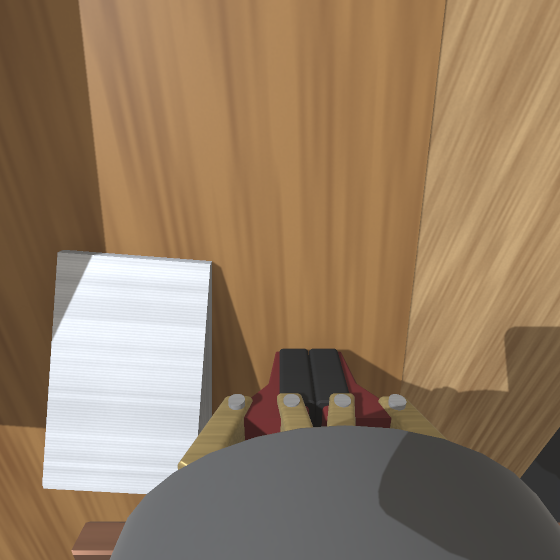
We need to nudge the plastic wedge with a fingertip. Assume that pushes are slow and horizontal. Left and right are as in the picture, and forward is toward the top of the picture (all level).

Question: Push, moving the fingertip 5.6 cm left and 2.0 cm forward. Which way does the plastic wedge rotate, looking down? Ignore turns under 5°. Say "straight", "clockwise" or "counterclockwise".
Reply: counterclockwise

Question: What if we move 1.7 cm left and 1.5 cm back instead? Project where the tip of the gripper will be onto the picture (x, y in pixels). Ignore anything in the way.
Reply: (263, 409)
